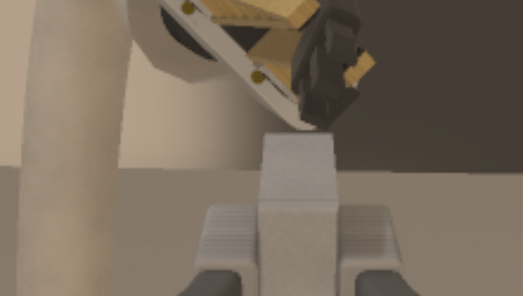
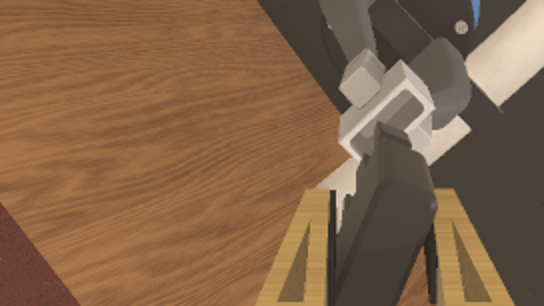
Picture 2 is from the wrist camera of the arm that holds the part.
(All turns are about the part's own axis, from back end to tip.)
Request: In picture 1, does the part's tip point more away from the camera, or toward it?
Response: Toward
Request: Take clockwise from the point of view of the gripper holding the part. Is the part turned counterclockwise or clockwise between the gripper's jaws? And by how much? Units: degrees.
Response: Clockwise, 23.2°
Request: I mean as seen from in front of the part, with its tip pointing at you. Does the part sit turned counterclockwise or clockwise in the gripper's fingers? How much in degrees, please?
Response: Counterclockwise, 23.2°
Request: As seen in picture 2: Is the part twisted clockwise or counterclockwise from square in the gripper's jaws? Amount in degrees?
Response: Clockwise, 23.2°
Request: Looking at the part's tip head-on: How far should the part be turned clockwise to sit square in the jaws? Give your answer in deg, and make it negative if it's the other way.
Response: 23.2
